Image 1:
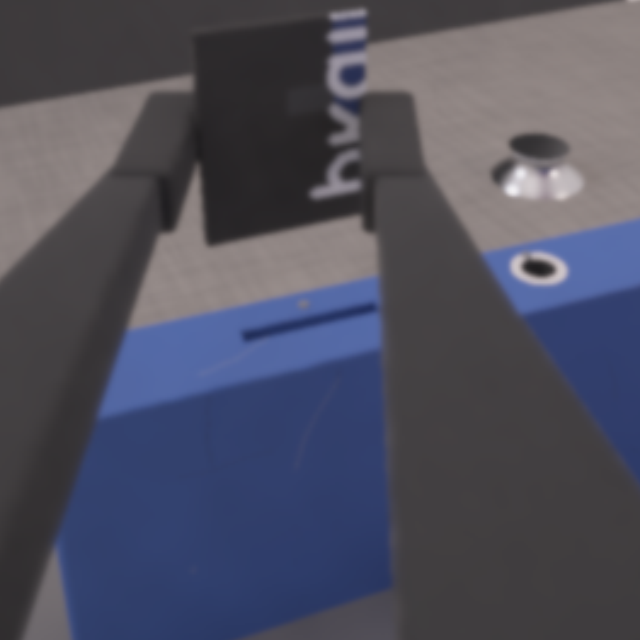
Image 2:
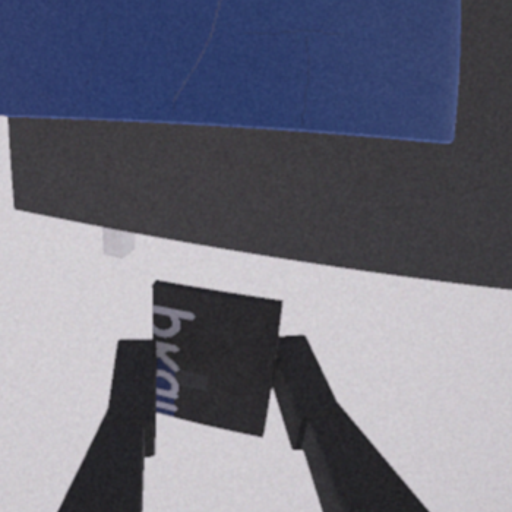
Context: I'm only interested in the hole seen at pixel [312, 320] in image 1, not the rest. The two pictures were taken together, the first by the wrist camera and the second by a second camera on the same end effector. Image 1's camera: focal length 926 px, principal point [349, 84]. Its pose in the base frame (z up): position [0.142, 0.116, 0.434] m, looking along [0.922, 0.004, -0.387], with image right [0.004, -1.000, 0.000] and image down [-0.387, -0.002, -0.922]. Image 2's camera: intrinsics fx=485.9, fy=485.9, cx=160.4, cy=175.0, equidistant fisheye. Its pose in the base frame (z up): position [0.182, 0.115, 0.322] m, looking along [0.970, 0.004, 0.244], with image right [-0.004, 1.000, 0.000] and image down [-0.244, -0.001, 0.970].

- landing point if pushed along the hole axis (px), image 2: [222, 129]
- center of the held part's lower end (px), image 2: [216, 291]
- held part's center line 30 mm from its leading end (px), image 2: [208, 416]
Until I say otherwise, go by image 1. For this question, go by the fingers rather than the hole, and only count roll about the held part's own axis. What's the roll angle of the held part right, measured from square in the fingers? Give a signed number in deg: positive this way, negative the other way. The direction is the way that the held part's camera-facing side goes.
+22
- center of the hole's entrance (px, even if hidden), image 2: [197, 116]
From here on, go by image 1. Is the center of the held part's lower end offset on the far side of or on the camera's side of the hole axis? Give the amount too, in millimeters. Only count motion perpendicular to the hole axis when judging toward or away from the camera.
camera's side, 16.4 mm
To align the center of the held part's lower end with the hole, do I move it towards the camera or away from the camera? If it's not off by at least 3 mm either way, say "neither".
away
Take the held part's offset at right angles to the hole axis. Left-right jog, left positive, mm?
-3.8 mm
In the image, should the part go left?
No
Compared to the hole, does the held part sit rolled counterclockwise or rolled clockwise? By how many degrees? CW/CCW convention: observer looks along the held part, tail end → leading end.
counterclockwise, 2 degrees
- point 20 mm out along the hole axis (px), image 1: [310, 221]
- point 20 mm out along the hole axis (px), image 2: [195, 215]
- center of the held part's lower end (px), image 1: [286, 227]
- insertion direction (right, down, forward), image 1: [0.00, 0.92, 0.39]
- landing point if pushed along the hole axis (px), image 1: [290, 385]
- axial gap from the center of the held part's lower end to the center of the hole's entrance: 28.9 mm
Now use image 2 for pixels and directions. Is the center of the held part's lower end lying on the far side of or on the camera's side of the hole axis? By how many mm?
camera's side, 16.2 mm
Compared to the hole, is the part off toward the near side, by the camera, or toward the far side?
Toward the near side, 16.2 mm.
